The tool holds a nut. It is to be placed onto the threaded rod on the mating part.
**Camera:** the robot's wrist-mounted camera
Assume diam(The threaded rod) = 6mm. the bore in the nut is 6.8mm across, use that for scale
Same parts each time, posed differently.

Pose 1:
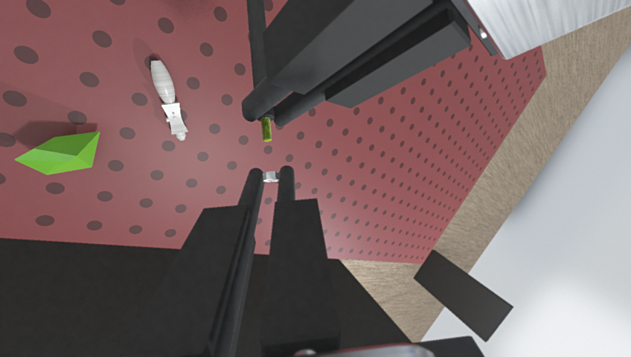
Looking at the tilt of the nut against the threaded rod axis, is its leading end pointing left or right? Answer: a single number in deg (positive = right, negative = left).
+2

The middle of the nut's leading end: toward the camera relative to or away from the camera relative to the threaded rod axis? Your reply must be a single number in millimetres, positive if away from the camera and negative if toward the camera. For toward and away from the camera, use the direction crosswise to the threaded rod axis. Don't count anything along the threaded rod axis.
+4

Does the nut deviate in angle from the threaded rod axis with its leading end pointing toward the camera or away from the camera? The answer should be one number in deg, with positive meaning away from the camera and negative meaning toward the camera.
+1

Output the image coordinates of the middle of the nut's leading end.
(271, 172)

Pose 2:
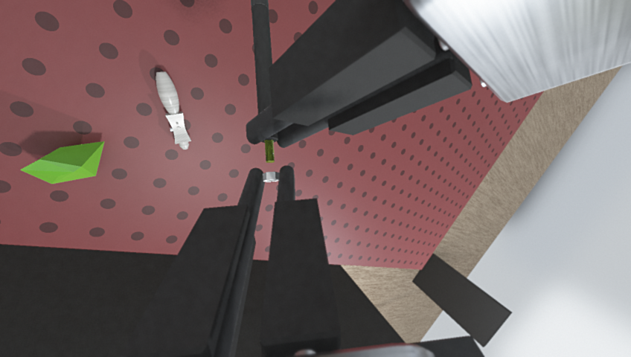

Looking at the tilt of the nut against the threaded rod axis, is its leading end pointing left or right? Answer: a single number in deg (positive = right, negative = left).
0

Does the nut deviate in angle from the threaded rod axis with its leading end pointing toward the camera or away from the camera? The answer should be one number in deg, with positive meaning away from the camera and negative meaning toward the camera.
0

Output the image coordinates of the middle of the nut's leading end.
(271, 172)
